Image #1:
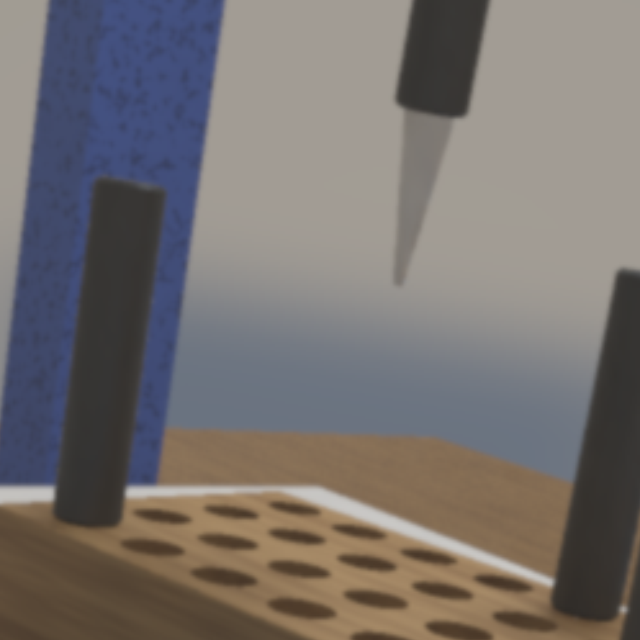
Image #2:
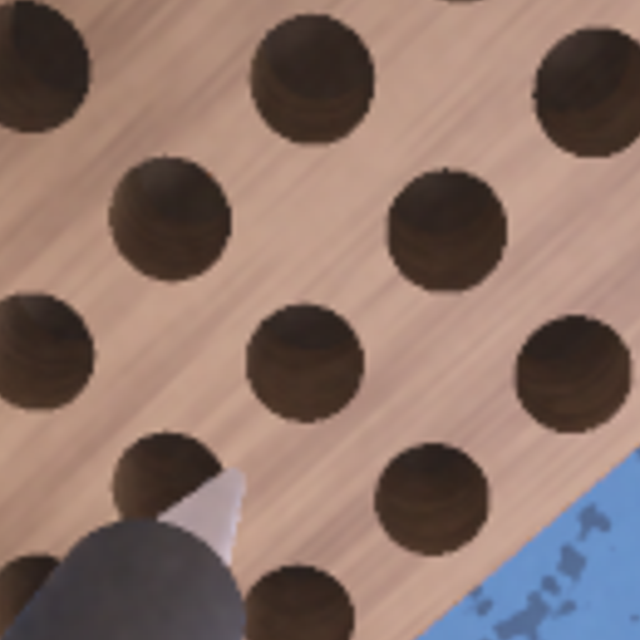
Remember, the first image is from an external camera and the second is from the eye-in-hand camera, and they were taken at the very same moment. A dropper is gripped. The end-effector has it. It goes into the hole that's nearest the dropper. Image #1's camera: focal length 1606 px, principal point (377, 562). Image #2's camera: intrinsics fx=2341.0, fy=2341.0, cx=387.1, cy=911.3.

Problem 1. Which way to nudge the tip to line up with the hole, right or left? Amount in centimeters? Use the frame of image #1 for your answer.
0.38 cm right
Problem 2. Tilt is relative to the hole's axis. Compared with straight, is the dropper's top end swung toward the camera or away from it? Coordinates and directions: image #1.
The top end is swung toward the camera.
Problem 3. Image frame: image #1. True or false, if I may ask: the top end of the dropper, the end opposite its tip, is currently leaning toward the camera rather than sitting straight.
True
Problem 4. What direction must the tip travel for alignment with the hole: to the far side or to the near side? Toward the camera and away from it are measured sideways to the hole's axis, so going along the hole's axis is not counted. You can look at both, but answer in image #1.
Far side
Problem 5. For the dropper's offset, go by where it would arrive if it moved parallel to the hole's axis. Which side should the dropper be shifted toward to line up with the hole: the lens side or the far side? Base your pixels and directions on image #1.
the far side
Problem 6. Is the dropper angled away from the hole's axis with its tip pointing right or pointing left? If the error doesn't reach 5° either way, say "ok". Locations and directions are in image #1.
ok
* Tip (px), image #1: (397, 285)
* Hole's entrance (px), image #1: (366, 562)
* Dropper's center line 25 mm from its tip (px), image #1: (419, 171)
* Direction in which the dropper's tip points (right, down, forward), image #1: [-0.18, 0.92, 0.34]
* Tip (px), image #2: (232, 479)
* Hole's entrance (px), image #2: (304, 363)
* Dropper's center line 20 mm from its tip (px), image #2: (192, 544)
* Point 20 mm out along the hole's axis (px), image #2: (299, 406)
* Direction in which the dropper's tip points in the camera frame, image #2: [0.12, -0.45, 0.89]
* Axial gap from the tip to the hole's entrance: 6.43 cm
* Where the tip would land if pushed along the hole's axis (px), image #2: (264, 326)
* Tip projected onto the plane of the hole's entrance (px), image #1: (349, 565)
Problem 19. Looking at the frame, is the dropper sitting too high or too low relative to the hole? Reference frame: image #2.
Too high
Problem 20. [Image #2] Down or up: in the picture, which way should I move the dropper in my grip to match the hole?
down
